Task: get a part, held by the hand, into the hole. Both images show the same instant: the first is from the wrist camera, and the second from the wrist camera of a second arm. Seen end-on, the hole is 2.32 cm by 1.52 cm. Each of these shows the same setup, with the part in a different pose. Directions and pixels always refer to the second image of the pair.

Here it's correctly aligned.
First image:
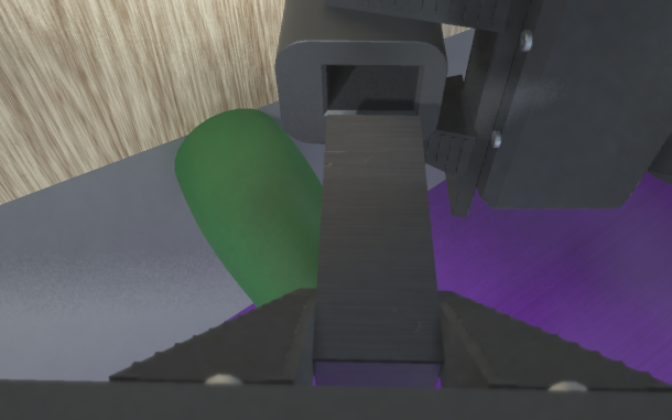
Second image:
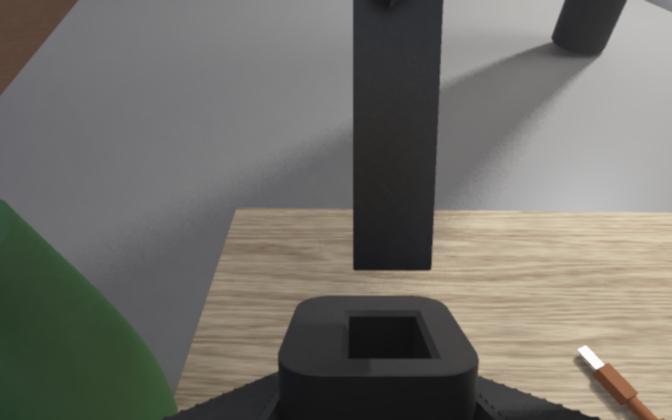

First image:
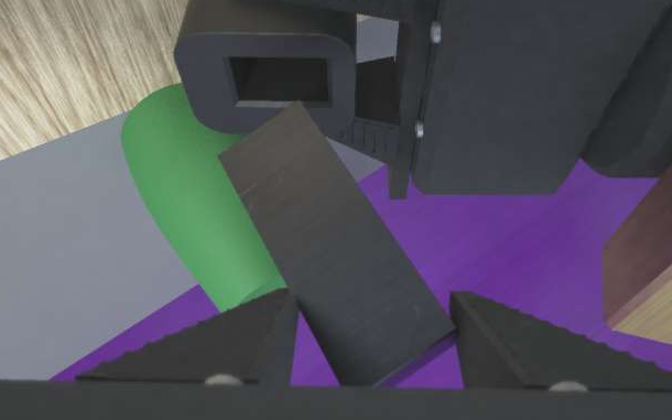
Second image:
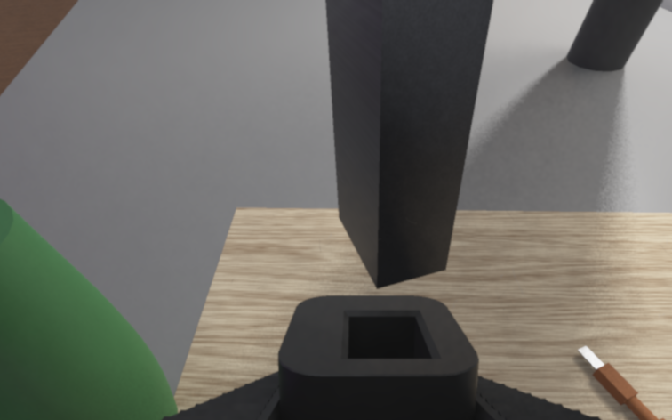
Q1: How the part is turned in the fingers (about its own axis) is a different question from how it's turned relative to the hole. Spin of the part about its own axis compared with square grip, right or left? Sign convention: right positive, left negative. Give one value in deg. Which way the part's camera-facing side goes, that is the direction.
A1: 18
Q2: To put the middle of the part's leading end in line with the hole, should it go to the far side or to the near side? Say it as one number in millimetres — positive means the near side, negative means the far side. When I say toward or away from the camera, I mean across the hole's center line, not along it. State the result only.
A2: 0.8
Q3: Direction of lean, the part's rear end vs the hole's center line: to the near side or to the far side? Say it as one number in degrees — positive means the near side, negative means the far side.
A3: 31
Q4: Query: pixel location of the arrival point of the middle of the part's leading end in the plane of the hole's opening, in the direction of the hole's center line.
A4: (386, 329)
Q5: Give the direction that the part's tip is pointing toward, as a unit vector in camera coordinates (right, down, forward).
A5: [0.03, 0.71, 0.70]

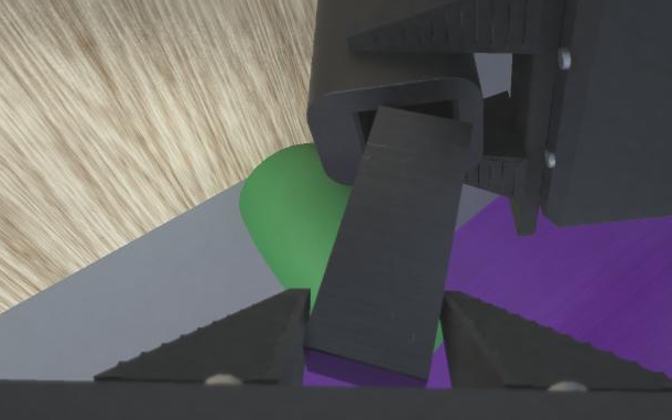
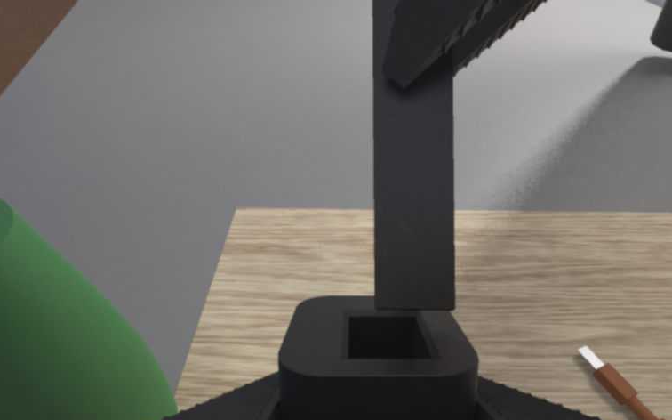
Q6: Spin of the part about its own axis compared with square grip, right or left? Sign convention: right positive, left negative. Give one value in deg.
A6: 0
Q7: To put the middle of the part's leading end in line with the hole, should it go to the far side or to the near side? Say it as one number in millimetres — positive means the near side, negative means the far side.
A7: -2.9
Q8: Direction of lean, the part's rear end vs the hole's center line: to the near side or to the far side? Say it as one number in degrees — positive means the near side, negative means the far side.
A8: -14
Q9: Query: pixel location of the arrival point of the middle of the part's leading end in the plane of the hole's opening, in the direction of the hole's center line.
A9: (415, 338)
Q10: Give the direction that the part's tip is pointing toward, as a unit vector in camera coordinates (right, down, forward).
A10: [0.01, 1.00, -0.02]

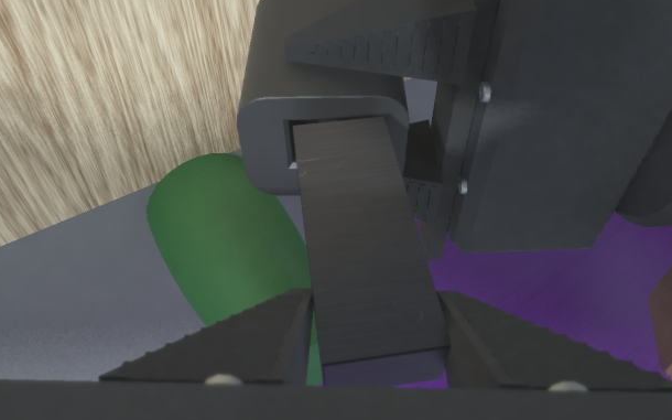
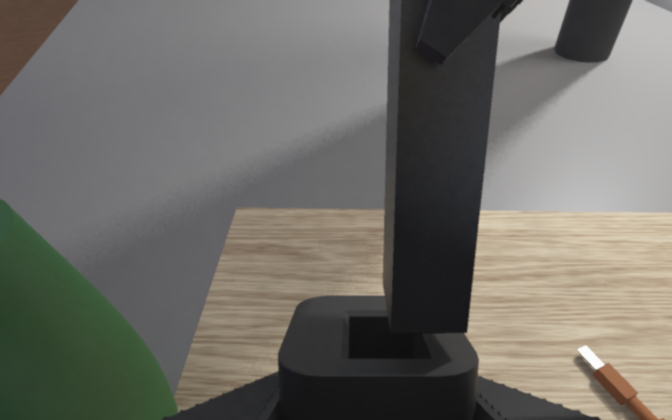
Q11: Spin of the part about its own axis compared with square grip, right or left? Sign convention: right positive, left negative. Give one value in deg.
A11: 0
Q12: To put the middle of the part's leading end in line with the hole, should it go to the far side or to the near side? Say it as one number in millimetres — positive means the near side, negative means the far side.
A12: -0.1
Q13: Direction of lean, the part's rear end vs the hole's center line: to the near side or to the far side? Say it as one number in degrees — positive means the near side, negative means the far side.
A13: 7
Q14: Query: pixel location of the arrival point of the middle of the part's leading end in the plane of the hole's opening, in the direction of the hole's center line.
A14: (419, 332)
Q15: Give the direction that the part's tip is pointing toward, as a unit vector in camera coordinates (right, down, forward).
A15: [0.00, 0.93, 0.36]
